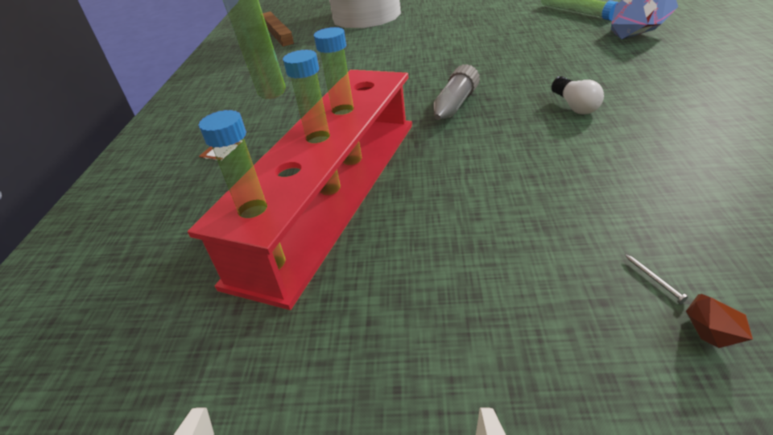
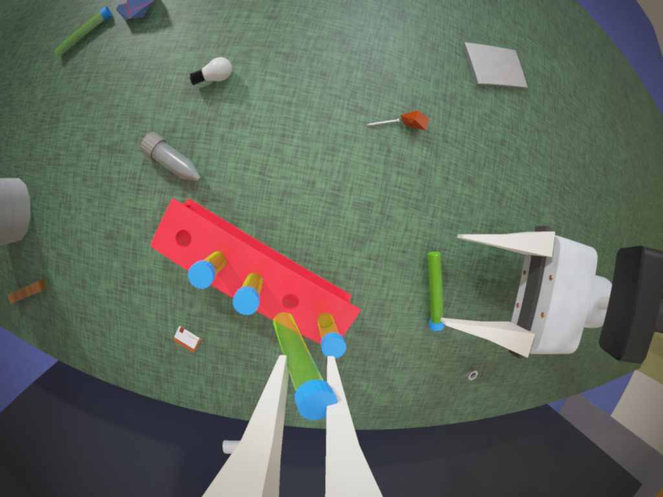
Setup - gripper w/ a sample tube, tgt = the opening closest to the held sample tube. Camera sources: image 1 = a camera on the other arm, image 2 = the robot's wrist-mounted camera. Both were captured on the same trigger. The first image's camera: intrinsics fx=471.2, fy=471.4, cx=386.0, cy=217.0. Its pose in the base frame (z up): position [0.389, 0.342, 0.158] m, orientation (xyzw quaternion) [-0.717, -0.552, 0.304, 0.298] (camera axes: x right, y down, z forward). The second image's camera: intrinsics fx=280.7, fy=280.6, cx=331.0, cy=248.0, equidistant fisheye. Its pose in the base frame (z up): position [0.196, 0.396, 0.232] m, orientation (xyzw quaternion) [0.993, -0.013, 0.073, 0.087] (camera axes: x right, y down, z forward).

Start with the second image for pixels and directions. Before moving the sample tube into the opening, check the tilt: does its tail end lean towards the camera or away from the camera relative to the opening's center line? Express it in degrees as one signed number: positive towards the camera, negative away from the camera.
-1.4
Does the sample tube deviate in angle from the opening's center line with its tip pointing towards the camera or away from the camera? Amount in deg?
towards, 1.4°
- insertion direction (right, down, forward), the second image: [-0.15, -0.17, 0.97]
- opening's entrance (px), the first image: x=288, y=169
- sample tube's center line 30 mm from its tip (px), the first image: x=249, y=25
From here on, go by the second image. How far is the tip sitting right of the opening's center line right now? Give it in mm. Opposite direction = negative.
-4.9
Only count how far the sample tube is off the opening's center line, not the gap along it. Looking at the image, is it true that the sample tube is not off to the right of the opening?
Yes
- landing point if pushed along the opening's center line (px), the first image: x=292, y=163
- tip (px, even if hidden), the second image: x=283, y=320
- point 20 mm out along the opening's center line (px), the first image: x=277, y=132
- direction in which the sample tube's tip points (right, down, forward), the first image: [0.10, 0.64, 0.76]
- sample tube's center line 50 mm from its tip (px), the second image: x=301, y=367
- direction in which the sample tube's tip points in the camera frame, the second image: [-0.32, -0.20, 0.93]
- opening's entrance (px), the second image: x=290, y=302
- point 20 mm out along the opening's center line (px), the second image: x=290, y=312
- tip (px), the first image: x=271, y=91
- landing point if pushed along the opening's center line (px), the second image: x=283, y=299
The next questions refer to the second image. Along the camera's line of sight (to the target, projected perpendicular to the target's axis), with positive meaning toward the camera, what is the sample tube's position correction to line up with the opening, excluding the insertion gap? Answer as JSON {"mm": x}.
{"mm": -1.8}
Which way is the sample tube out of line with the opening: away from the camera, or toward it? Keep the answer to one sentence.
It is out of line toward the camera.
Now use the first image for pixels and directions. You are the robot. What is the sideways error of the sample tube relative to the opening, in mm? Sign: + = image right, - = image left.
+2.6 mm
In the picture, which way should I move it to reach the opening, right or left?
left
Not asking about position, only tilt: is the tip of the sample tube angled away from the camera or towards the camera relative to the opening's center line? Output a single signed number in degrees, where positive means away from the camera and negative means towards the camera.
+9.9
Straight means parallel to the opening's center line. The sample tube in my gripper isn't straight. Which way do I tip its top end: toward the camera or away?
Away from the camera.
